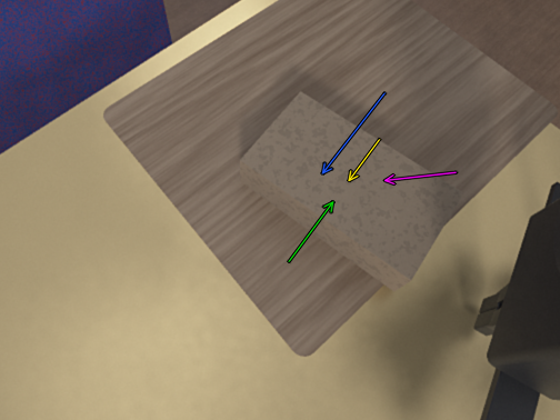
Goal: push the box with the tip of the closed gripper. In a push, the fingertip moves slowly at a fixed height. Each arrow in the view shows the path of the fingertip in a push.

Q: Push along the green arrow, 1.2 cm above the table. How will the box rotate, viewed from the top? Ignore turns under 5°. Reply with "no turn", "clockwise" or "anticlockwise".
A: no turn
